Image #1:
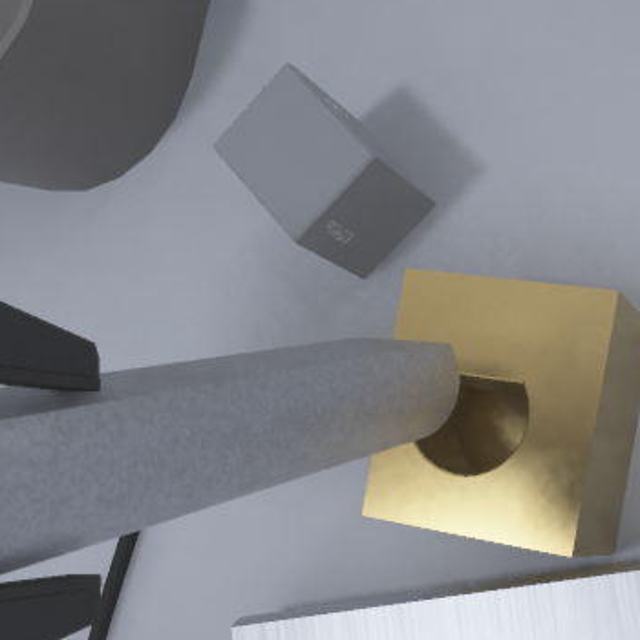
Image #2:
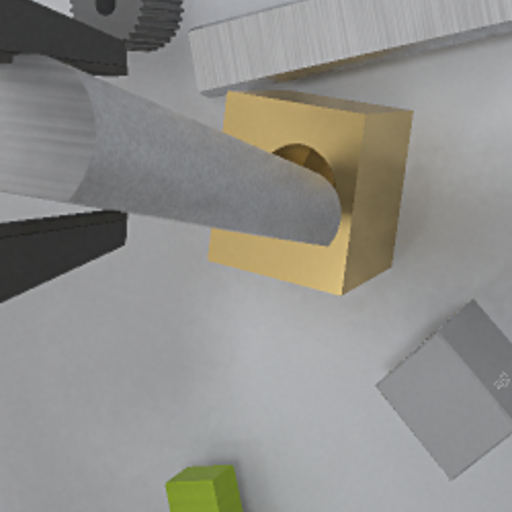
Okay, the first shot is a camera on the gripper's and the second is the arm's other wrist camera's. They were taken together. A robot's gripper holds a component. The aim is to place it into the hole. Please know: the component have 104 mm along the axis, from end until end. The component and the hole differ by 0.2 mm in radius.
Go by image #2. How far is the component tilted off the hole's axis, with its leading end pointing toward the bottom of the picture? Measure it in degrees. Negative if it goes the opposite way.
11.2
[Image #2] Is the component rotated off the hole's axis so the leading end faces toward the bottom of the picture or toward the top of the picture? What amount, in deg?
11.2° down
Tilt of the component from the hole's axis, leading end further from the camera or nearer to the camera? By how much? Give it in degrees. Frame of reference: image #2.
10.4° further
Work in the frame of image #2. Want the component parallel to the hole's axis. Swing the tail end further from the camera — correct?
yes
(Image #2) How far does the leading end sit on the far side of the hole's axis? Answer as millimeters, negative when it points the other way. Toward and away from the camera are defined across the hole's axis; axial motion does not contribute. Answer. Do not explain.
-6.0
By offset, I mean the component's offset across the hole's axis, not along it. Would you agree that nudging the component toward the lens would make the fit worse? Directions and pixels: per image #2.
Yes
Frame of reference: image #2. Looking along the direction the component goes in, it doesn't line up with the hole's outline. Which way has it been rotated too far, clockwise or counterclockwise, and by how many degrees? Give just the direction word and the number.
counterclockwise 3.9
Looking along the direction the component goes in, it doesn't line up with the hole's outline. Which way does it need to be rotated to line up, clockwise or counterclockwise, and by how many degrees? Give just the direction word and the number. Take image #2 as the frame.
clockwise 3.9
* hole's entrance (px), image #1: [466, 411]
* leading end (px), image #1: [401, 377]
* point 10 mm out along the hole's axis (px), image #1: [448, 405]
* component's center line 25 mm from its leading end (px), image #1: [324, 393]
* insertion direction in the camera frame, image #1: [0.36, 0.07, 0.93]
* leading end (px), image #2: [296, 214]
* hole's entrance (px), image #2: [294, 188]
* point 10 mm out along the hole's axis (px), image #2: [276, 192]
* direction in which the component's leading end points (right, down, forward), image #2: [0.27, 0.20, 0.94]
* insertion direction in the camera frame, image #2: [0.39, -0.04, 0.92]
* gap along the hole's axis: 13.8 mm
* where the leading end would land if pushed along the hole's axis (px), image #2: [320, 207]
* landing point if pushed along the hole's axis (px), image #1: [429, 387]
